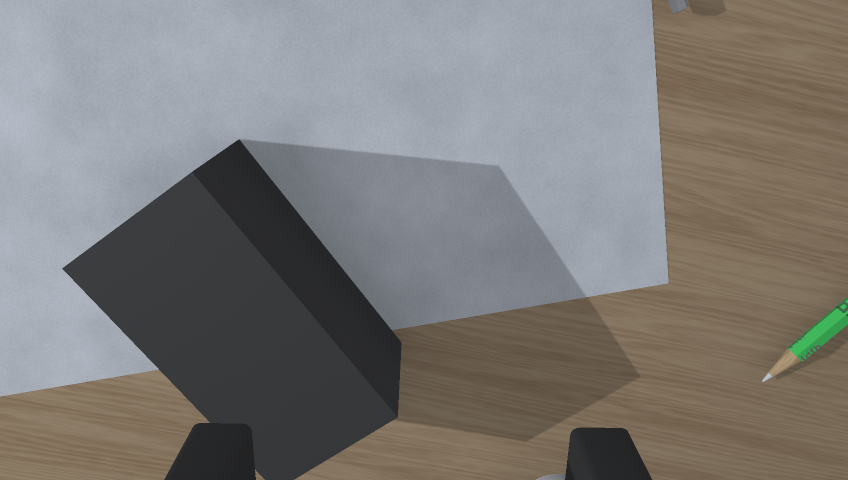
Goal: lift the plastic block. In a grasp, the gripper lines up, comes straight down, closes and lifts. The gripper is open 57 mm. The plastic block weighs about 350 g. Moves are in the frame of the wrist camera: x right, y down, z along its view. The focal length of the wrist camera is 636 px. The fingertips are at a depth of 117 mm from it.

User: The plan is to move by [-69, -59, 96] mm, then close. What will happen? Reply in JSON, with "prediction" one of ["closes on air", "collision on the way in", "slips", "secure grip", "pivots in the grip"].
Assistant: {"prediction": "slips"}
